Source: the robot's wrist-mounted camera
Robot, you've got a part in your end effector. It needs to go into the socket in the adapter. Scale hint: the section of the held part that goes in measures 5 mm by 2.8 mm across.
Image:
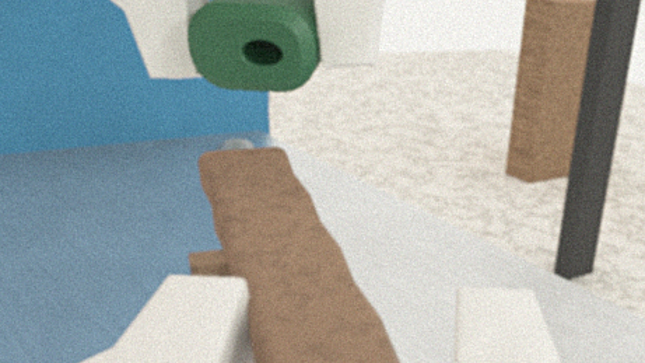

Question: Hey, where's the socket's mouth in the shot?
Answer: (261, 53)
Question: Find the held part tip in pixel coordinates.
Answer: (235, 148)
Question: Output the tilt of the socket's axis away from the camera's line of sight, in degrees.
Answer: 19°
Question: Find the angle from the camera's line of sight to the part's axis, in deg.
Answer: 19°
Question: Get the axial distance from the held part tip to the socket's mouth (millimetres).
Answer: 8.6 mm
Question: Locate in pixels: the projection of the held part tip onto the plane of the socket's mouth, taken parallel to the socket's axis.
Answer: (249, 128)
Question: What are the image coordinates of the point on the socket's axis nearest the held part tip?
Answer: (247, 69)
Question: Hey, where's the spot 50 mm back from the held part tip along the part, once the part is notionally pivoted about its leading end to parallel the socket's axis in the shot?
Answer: (95, 338)
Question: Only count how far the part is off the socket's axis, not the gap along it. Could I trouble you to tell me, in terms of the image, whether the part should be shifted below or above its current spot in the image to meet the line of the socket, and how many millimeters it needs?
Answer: Above, 10.6 mm
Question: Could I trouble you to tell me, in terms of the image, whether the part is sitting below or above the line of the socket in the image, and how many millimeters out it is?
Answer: Below, 10.6 mm
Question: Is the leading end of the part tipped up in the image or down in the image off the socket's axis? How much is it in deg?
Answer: up, 1°
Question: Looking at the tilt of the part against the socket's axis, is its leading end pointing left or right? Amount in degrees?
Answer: left, 21°
